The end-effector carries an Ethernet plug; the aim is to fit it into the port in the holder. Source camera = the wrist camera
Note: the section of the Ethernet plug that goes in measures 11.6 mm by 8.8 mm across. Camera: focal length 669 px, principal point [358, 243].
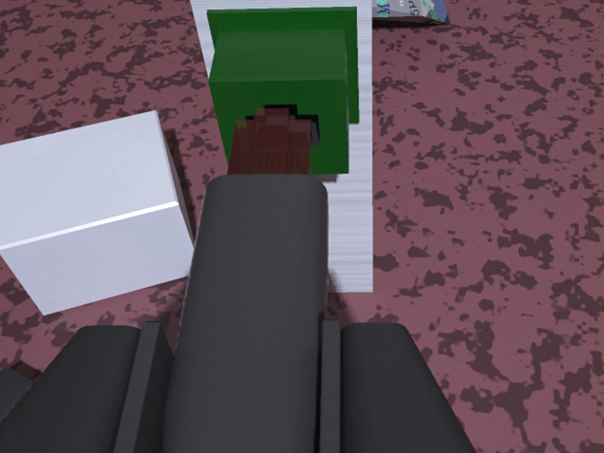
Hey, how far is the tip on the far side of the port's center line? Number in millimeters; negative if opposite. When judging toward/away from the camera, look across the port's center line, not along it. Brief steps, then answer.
Tip at [275, 135], port at [283, 131]
Gap along the axis ≈ 5.7 mm
Pushed straight in, it lands at [277, 111]
Its miss has a component of 18.6 px to the near side
Scale that way ≈ 4.6 px/mm
Offset = 18.6 / 4.6 = 4.0 mm
=> -4.0
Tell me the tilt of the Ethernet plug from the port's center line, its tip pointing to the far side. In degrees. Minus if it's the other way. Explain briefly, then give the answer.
If it were straight, the Ethernet plug would be seen about 42° from end-on
It's seen about 41° from end-on
Its rear end leans 42 - 41 = 1° to the near side, so its tip points to the far side
=> 1
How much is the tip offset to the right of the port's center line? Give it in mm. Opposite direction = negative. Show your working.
Tip at [275, 135], port at [283, 131]
Gap along the axis ≈ 5.7 mm
Pushed straight in, it lands at [277, 111]
Its miss has a component of 7.7 px left
Scale that way ≈ 6.08 px/mm
Offset = 7.7 / 6.08 = 1.3 mm
=> -1.3
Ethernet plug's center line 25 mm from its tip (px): [263, 258]
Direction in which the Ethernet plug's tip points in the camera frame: [-0.02, -0.76, 0.64]
